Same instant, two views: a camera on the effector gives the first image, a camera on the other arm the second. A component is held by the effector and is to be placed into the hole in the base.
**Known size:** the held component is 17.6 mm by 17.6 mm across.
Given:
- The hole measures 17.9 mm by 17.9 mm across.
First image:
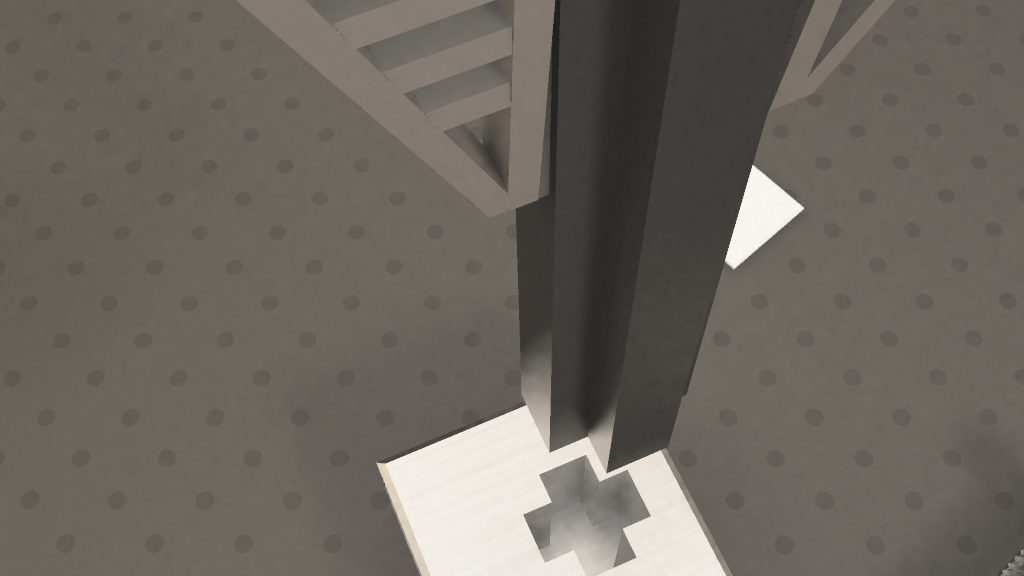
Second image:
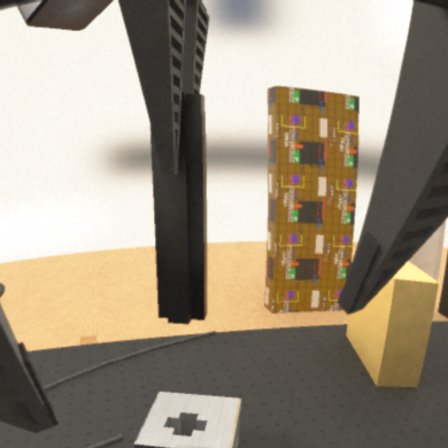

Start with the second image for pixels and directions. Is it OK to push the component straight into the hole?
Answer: Yes. It's lined up and straight, so guide it straight in.
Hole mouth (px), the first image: (586, 515)
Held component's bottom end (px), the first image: (603, 394)
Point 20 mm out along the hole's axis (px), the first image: (592, 474)
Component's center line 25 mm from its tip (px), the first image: (616, 297)
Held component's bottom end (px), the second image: (183, 315)
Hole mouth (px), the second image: (185, 423)
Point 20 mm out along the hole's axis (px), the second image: (184, 383)
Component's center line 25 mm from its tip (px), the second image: (181, 251)
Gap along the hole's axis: 49.5 mm
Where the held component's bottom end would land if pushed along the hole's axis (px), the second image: (185, 423)
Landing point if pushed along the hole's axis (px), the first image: (587, 515)
